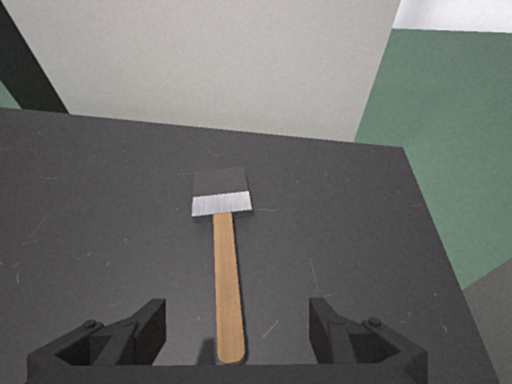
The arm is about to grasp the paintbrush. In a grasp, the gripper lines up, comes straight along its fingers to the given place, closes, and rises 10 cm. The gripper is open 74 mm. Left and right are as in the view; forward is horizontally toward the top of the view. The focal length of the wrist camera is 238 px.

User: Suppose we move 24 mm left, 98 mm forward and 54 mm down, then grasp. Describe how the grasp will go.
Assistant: It's held firmly, and lifts cleanly.

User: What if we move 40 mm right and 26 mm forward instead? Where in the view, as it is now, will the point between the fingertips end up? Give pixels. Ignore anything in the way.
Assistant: (307, 272)

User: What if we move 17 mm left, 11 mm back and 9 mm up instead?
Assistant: (198, 338)

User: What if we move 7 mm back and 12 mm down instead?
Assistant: (238, 339)

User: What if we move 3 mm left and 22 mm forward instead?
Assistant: (234, 278)

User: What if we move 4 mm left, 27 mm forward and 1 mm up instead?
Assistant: (233, 269)

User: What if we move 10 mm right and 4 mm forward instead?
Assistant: (256, 311)
